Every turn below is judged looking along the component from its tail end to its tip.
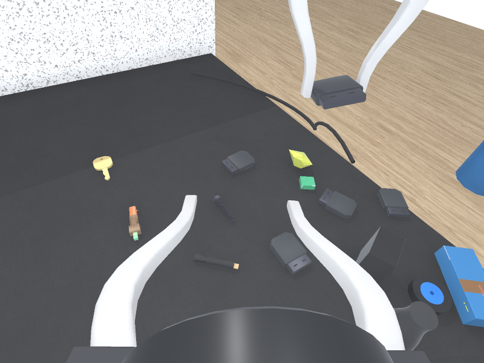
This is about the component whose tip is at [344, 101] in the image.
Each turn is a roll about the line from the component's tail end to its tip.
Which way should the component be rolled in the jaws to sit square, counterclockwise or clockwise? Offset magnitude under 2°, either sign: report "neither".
counterclockwise
